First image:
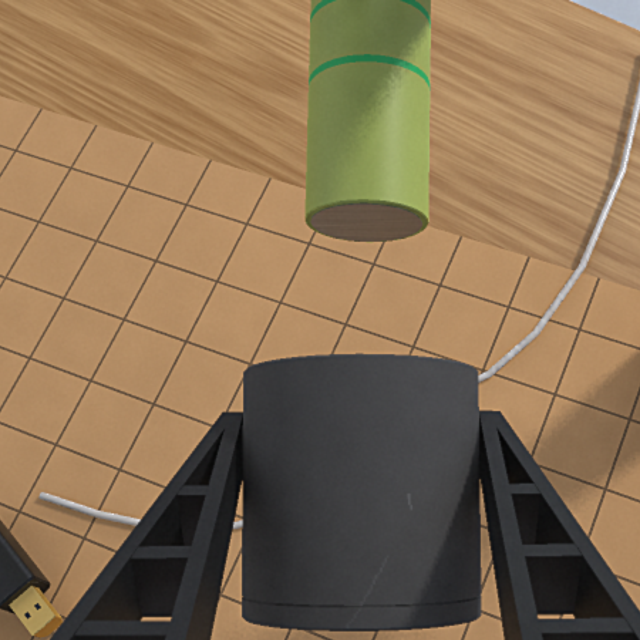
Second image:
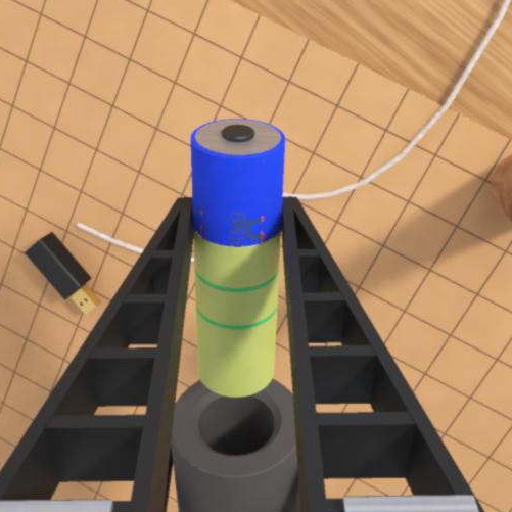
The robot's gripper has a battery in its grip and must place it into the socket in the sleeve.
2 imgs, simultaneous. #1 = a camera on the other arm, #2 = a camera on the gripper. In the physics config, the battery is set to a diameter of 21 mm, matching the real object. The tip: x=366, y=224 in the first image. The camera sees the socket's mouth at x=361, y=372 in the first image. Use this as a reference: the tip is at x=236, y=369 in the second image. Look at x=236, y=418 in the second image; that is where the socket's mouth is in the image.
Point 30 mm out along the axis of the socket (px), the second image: x=234, y=345
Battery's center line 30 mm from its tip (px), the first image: x=369, y=56
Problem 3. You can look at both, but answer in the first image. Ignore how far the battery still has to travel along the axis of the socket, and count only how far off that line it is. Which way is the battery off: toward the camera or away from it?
Toward the camera, 4.0 mm.
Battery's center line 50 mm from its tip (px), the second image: x=237, y=213
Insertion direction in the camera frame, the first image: [0.01, 1.00, -0.08]
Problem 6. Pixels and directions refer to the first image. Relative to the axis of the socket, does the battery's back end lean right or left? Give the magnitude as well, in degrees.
Right, 1°
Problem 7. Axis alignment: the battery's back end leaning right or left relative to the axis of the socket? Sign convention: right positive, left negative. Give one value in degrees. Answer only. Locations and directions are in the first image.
1
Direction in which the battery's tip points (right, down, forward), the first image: [-0.02, 0.99, -0.11]
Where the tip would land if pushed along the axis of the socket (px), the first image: x=367, y=369
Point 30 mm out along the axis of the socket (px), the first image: x=360, y=202
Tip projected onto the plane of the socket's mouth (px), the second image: x=237, y=429
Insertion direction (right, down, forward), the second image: [0.00, 0.84, 0.54]
